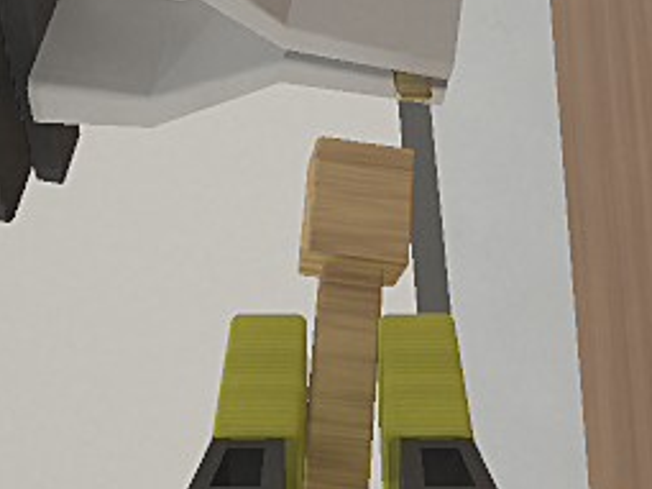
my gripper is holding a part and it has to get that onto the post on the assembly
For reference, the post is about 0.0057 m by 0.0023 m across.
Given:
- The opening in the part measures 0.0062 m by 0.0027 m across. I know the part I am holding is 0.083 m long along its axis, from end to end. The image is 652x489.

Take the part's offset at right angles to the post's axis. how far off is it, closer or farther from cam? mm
closer, 3.1 mm
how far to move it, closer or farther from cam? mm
farther, 3.1 mm
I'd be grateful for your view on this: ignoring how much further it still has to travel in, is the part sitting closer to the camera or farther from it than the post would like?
closer
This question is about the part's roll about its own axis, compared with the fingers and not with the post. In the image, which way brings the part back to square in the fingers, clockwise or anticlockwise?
anticlockwise
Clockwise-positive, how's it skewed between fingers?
+10°
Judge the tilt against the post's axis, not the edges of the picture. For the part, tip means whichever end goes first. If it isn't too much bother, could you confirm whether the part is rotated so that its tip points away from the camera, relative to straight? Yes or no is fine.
No
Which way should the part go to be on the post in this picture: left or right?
right
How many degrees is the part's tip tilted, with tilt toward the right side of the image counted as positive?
8°
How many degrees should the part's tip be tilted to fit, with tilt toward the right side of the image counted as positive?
-8°
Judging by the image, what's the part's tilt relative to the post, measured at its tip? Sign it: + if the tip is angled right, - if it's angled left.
8°
